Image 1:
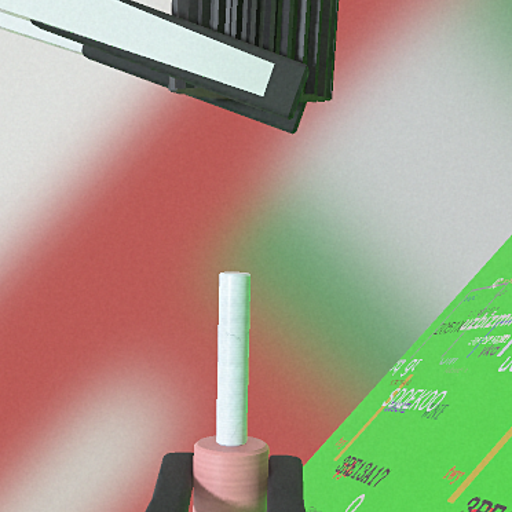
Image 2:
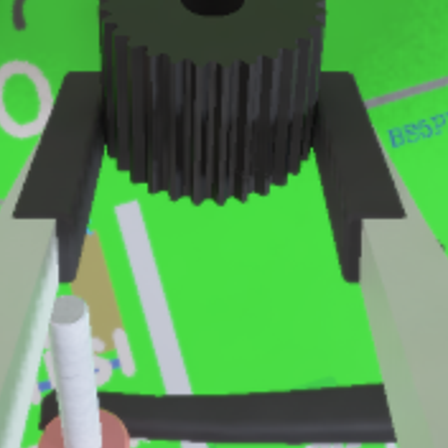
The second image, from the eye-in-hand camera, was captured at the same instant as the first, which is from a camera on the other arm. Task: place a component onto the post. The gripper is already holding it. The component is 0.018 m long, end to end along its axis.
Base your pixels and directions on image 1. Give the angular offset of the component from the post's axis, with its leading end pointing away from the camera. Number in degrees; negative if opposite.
1
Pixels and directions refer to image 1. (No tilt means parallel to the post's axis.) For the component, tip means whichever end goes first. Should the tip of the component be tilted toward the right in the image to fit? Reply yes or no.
yes
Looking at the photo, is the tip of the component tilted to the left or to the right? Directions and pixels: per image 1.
To the left.
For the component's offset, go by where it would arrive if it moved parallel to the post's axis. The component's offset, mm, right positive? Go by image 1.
1.8 mm
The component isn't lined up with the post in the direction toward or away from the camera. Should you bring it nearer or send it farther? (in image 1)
Farther
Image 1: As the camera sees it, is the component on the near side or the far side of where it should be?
the near side
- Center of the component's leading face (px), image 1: x=250, y=95
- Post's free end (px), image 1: x=235, y=273
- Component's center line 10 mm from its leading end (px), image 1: x=254, y=24
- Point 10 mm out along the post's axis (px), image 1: x=236, y=214
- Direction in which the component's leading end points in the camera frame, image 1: [-0.05, 0.97, 0.22]
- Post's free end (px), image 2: x=66, y=309
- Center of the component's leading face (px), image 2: x=208, y=132
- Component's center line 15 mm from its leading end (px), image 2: x=211, y=25
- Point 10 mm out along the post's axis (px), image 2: x=60, y=257
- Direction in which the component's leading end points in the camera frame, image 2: [-0.02, 0.83, 0.56]
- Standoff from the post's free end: 27.8 mm
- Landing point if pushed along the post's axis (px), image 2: x=208, y=290
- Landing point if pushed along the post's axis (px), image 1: x=246, y=282
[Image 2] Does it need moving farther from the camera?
No.
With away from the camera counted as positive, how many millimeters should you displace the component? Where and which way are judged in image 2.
-1.2 mm
